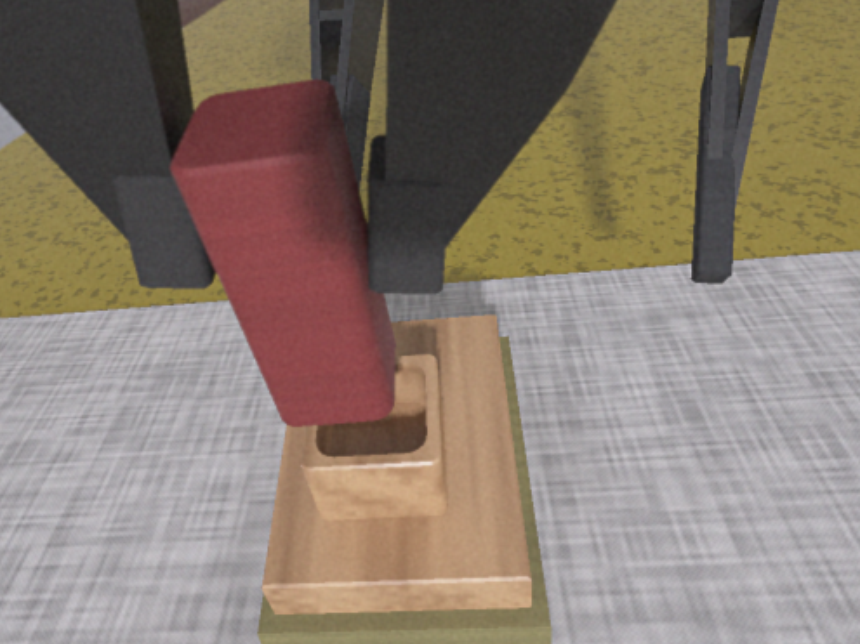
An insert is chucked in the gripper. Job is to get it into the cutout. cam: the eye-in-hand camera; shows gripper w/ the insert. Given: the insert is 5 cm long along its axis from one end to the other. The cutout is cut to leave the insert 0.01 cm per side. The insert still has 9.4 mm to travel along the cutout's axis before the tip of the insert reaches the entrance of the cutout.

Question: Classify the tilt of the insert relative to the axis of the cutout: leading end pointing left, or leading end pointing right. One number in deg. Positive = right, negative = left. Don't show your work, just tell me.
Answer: +2
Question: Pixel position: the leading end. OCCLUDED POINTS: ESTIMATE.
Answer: (340, 378)
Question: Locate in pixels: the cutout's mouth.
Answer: (372, 407)
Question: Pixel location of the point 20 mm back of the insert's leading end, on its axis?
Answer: (312, 293)
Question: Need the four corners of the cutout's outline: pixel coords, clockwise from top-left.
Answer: (323, 368), (425, 362), (427, 452), (313, 458)
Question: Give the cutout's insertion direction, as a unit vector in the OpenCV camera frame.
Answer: [0.13, 0.75, 0.64]
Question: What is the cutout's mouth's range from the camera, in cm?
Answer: 12.7 cm
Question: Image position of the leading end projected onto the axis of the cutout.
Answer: (364, 373)
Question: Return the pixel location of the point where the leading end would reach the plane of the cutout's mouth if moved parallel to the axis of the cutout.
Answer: (349, 412)
